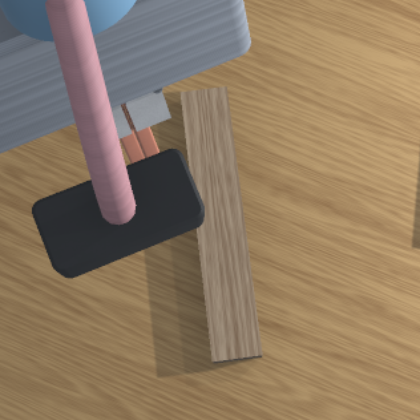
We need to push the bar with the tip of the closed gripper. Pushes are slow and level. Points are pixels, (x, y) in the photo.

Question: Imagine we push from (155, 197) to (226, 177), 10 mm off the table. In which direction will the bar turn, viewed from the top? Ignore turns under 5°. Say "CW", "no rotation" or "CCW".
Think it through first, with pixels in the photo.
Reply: In the photo, it goes mostly right.
The center of mass is at (220, 221).
The push's line passes above the center of mass.
Pushing right, above the center of mass, turns it clockwise.
Answer: CW
